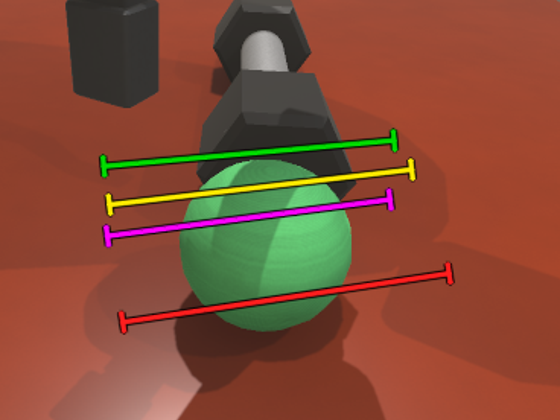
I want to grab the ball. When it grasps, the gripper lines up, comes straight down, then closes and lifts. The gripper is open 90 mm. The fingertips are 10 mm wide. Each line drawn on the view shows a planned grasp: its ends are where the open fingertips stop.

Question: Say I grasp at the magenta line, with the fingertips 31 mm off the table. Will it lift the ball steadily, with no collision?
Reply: Yes
